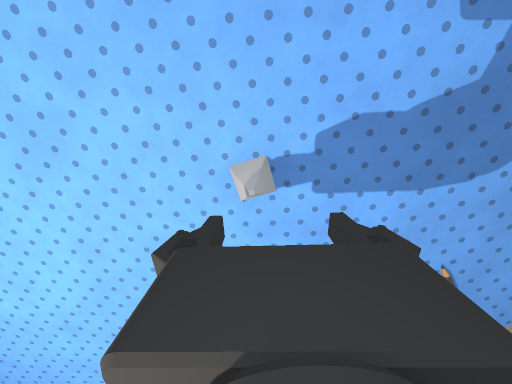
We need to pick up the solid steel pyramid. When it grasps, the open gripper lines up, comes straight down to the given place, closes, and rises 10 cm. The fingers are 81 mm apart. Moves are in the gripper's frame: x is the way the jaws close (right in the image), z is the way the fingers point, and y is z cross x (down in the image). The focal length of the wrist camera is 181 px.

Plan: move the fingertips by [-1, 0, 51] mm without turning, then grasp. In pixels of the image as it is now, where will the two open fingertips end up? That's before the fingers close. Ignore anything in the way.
[232, 201] and [310, 199]

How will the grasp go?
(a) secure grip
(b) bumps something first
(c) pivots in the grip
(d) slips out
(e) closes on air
d

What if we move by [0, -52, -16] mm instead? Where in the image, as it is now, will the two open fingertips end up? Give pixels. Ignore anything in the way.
[209, 164] and [347, 159]

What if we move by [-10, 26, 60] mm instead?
[227, 219] and [298, 217]

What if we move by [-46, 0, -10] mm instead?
[158, 234] and [268, 232]

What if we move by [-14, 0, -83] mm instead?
[140, 348] and [372, 347]
